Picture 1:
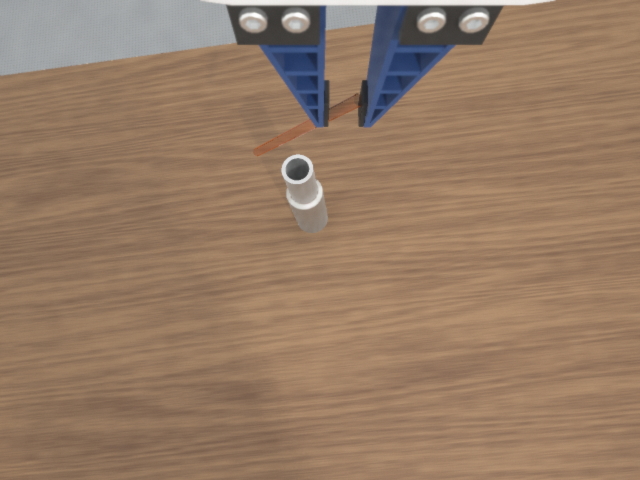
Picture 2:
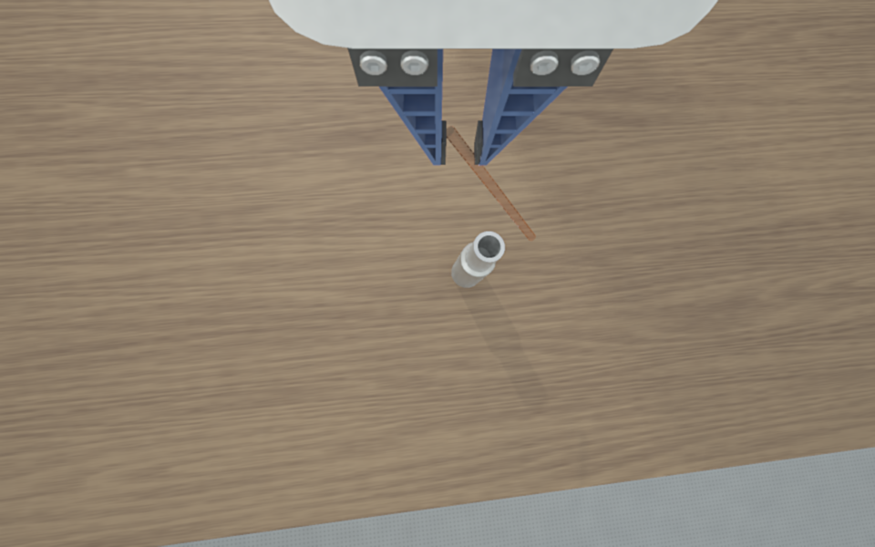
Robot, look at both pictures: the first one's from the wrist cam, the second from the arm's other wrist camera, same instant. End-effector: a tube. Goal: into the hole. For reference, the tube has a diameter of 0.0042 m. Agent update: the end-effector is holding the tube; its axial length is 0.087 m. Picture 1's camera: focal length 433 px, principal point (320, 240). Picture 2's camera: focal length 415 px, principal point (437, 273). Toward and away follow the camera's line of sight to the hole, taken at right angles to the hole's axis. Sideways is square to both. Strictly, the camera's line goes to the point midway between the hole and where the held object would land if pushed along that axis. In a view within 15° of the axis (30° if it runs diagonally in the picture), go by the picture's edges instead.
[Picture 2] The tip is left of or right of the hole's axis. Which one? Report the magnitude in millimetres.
Right, 17.2 mm

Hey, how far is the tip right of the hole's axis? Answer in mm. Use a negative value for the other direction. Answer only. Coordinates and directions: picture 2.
17.2

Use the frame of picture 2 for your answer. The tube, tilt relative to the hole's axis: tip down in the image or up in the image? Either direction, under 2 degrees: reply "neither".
Down

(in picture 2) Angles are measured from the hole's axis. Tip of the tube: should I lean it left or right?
Left.

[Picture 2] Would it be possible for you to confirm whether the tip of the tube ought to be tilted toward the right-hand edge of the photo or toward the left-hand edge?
It ought to be tilted toward the left-hand edge.

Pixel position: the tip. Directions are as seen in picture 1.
(257, 152)

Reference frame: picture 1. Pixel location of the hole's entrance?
(297, 169)

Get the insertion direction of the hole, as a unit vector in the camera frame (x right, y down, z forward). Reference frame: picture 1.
[0.08, 0.25, 0.96]

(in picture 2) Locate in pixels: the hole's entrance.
(489, 246)

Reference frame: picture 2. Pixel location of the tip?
(531, 237)

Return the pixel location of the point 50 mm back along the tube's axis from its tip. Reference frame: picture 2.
(492, 187)

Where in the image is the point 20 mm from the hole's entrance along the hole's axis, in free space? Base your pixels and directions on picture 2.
(497, 237)

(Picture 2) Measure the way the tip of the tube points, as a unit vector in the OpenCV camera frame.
[0.50, 0.34, 0.80]

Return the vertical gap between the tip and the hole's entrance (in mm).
22.1 mm

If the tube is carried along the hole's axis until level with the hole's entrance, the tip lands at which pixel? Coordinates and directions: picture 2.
(519, 247)

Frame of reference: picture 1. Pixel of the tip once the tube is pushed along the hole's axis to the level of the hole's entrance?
(265, 170)

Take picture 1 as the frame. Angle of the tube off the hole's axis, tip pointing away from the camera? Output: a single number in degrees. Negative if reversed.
26.1

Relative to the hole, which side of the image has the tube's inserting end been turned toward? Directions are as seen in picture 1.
Left
